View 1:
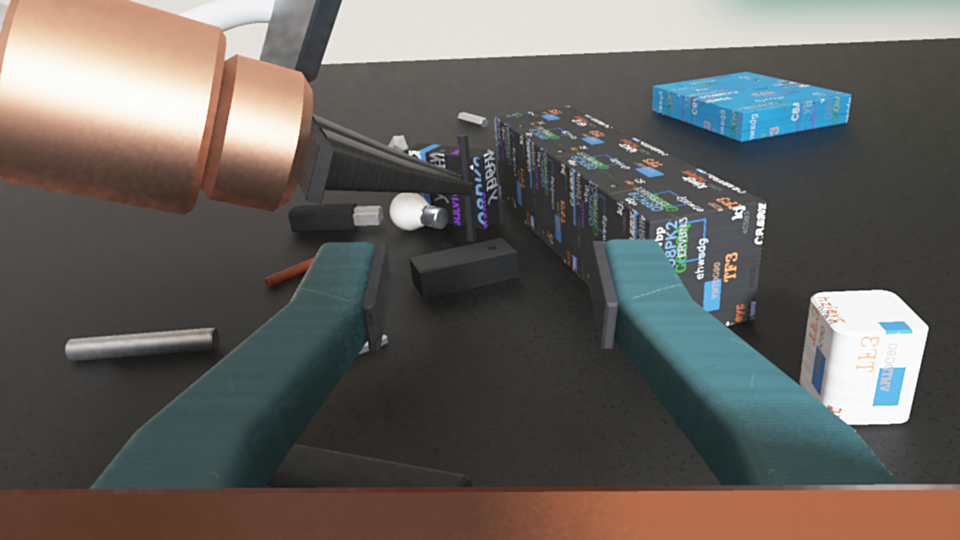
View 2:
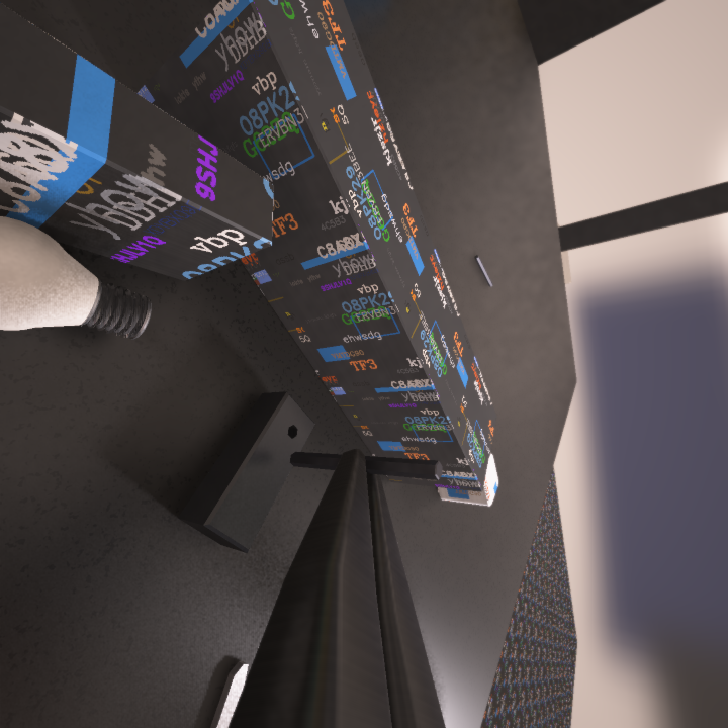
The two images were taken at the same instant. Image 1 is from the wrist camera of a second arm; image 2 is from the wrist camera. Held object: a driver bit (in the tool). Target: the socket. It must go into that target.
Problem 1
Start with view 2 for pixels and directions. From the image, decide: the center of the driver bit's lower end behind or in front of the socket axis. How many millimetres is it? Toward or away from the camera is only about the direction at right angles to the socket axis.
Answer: 4.6 mm in front
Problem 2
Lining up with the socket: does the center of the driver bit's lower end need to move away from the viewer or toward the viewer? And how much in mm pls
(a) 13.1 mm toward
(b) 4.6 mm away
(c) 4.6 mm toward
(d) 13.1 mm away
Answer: b
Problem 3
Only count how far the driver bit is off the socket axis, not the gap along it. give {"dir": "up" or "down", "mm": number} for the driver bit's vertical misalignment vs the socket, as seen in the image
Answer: {"dir": "down", "mm": 9.0}
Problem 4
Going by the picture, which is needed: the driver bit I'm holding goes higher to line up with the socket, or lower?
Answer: higher
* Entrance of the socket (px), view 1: (491, 248)
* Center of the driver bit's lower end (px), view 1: (471, 240)
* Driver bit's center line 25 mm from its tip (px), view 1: (467, 190)
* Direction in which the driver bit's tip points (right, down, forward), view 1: [0.08, 0.90, 0.42]
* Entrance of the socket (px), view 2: (292, 431)
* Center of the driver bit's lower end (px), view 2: (294, 458)
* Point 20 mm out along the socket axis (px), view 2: (336, 432)
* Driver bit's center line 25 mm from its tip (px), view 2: (355, 463)
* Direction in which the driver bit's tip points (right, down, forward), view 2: [-0.82, 0.09, 0.57]
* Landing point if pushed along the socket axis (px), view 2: (280, 457)
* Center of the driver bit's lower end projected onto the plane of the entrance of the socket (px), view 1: (473, 253)
